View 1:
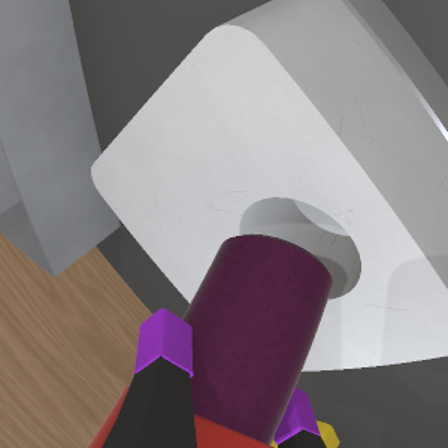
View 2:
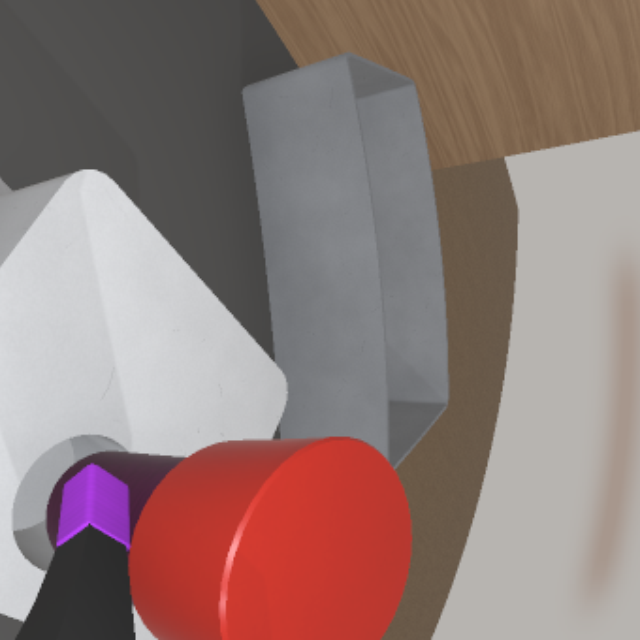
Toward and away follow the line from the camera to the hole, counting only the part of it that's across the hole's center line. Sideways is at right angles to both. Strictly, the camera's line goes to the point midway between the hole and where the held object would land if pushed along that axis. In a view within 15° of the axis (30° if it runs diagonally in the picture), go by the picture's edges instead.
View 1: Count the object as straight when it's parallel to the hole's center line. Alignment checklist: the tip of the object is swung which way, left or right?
left
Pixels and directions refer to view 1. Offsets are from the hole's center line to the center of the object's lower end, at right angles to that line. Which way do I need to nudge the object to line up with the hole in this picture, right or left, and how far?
Right, 2.5 mm
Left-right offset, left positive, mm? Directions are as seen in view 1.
2.5 mm
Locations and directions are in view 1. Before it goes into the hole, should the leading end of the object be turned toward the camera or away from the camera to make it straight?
away
